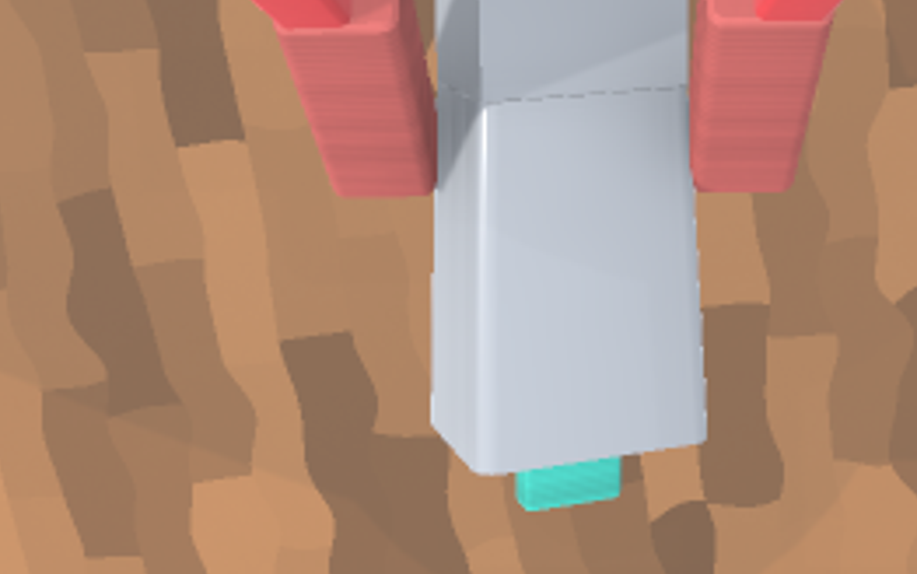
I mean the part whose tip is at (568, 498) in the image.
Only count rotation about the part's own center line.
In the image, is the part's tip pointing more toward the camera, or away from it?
Away

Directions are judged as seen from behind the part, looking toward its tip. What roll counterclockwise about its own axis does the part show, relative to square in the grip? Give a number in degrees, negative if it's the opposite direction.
21
